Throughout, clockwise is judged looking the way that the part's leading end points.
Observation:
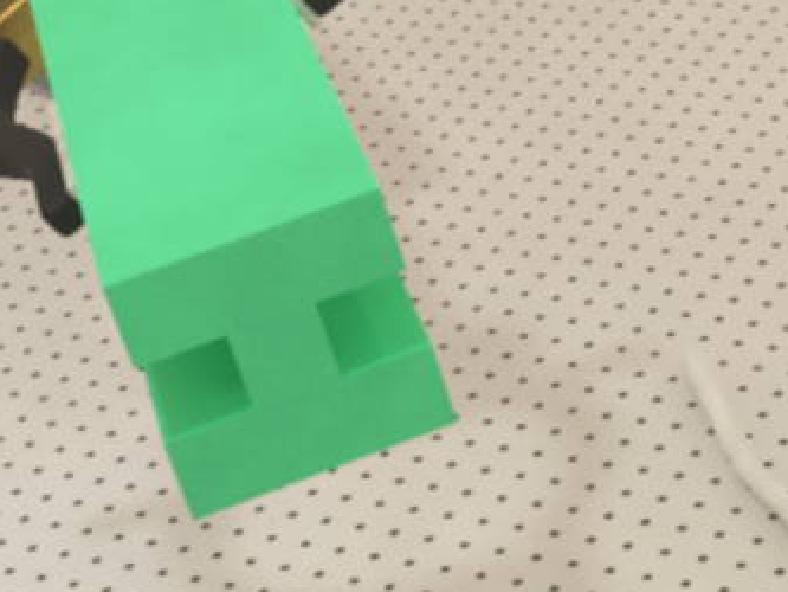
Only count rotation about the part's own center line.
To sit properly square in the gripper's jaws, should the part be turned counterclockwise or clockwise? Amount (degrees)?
24° clockwise
